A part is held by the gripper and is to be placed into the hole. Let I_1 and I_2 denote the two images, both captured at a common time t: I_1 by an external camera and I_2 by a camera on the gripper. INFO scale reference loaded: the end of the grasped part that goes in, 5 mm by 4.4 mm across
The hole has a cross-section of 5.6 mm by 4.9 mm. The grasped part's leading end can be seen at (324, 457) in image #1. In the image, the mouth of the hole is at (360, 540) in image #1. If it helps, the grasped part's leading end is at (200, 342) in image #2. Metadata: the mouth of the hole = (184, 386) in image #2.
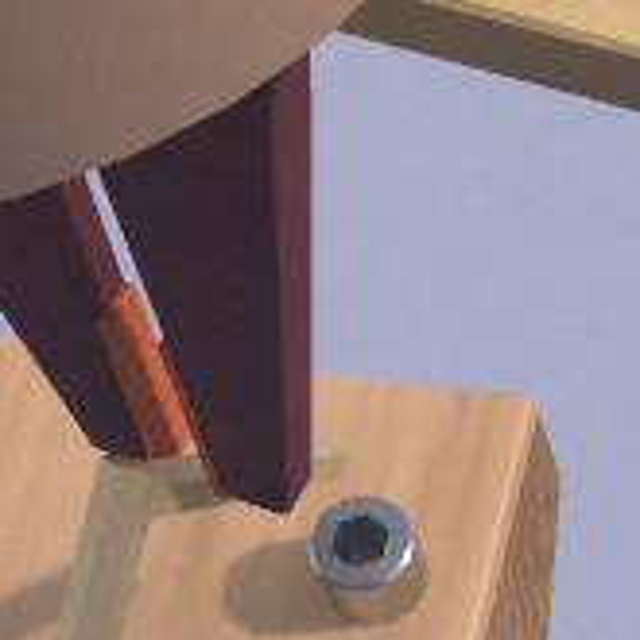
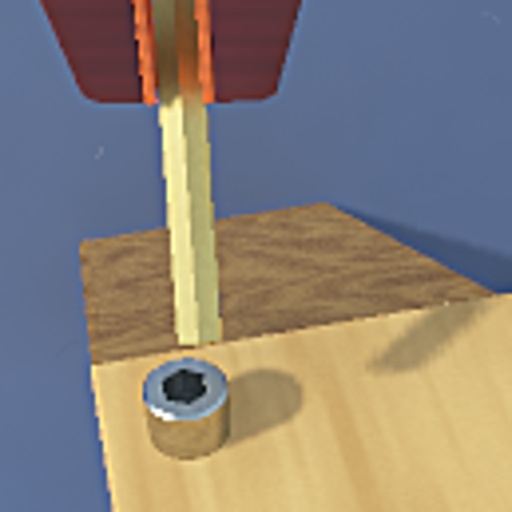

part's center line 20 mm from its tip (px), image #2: (186, 144)
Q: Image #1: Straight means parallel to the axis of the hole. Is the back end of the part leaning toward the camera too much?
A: Yes
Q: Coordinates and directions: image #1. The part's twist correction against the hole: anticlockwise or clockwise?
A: The twist correction is anticlockwise.
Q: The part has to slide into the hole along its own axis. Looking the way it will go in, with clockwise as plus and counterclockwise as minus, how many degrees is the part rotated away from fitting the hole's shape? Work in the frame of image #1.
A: +12°
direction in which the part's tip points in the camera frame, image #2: [0.06, 0.97, 0.23]
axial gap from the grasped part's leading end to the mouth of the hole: 9 mm
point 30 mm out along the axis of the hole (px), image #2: (158, 165)
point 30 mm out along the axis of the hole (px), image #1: (283, 365)
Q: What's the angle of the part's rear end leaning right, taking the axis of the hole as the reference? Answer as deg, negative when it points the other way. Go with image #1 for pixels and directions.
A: -23
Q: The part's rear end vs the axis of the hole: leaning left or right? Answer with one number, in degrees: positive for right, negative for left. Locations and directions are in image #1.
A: -23
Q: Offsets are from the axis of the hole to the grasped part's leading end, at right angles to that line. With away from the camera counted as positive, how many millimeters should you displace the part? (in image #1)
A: -3 mm
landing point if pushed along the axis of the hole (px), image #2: (206, 401)
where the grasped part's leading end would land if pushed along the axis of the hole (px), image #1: (347, 509)
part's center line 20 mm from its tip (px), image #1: (227, 476)
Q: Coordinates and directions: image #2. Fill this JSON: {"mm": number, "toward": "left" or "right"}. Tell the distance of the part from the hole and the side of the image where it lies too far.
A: {"mm": 2, "toward": "right"}
